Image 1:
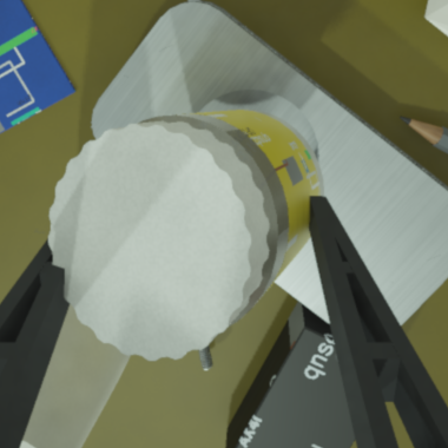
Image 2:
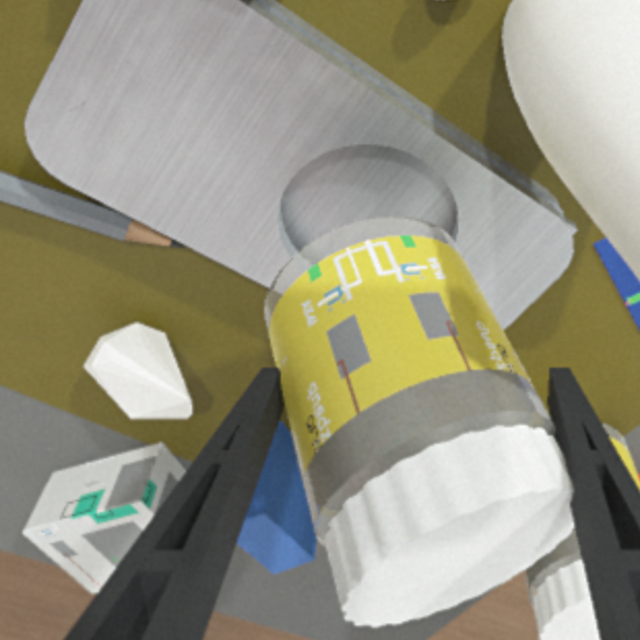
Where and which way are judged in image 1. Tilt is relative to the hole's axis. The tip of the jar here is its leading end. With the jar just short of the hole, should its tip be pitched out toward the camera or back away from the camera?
Out toward the camera
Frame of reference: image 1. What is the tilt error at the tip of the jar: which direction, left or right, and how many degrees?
Right, 18°
